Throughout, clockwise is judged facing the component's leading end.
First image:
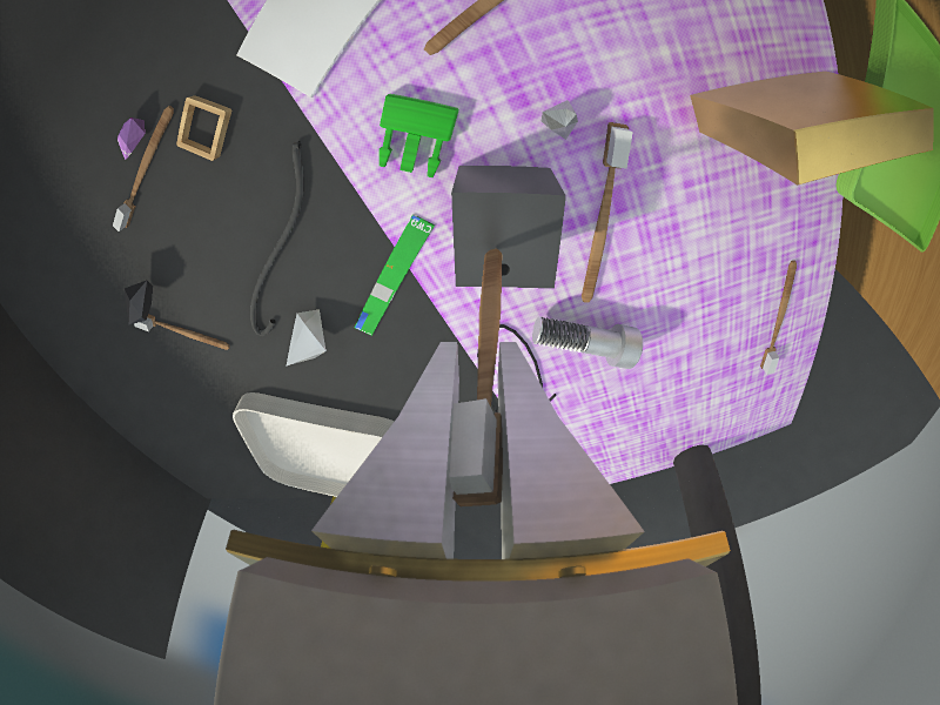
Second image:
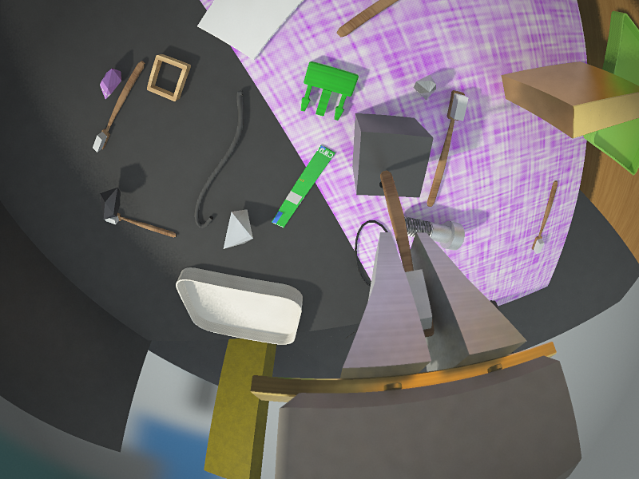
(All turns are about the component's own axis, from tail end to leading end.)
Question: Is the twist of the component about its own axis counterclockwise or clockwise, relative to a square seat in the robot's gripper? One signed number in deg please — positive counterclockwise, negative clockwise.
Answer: -18

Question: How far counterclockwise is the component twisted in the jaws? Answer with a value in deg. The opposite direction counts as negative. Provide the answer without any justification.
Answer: -18
